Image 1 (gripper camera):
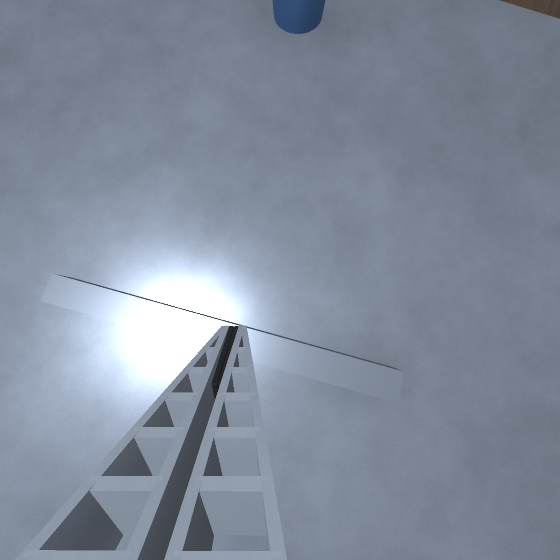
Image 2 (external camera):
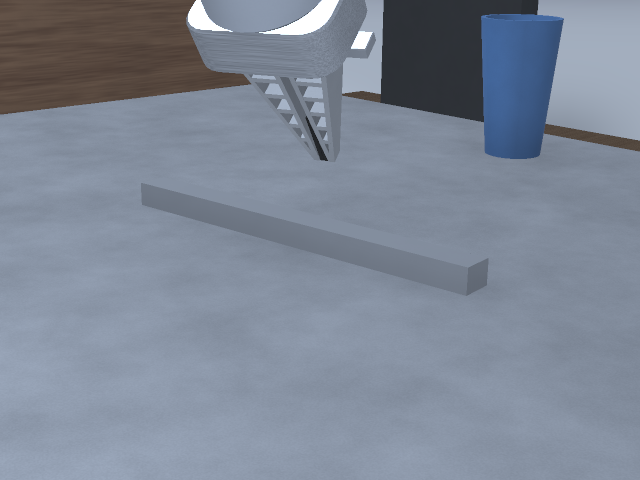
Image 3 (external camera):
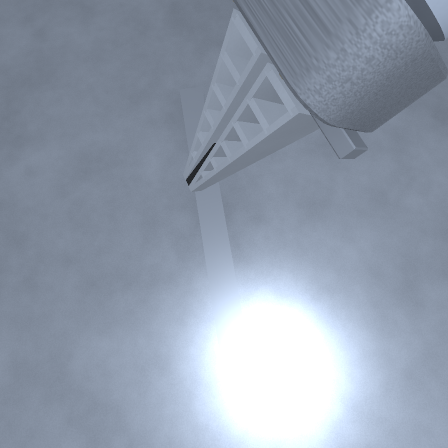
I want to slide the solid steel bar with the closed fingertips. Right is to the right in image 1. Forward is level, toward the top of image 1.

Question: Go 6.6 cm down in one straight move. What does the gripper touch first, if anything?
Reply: The solid steel bar
